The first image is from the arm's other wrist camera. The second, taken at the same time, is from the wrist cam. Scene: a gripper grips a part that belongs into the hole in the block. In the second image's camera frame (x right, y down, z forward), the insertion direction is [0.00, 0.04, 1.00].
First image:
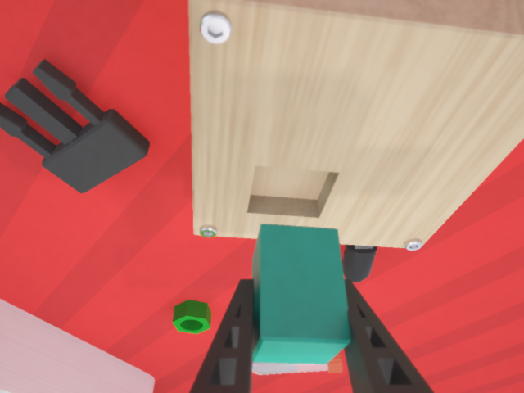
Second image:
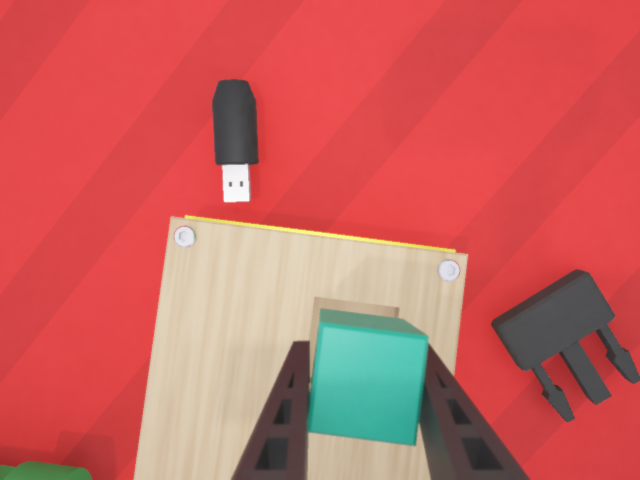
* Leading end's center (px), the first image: (292, 243)
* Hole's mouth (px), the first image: (290, 194)
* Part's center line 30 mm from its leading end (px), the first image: (297, 347)
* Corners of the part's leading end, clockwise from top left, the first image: (263, 223), (334, 228), (317, 260), (254, 256)
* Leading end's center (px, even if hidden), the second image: (356, 354)
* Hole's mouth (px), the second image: (351, 344)
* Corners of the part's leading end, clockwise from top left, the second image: (322, 311), (399, 320), (390, 398), (313, 388)
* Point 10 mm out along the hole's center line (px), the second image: (354, 351)
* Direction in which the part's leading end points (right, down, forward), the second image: [0.00, 0.04, 1.00]
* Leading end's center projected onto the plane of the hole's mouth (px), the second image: (352, 343)
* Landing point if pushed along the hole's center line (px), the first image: (289, 194)

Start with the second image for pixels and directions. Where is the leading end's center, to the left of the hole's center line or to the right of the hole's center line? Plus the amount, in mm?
Right, 0.1 mm

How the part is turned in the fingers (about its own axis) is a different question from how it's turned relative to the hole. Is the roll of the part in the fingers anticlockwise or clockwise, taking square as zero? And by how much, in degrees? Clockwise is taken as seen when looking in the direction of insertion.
Clockwise, 7.3°

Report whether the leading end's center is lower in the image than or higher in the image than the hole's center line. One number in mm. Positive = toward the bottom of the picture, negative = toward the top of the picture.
-0.5

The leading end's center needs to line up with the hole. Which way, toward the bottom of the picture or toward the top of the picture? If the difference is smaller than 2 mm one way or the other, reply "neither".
neither

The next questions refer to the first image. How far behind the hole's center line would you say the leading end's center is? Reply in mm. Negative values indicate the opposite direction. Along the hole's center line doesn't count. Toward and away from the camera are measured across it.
0.5

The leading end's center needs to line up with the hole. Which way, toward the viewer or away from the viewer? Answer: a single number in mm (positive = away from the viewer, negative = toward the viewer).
-0.5
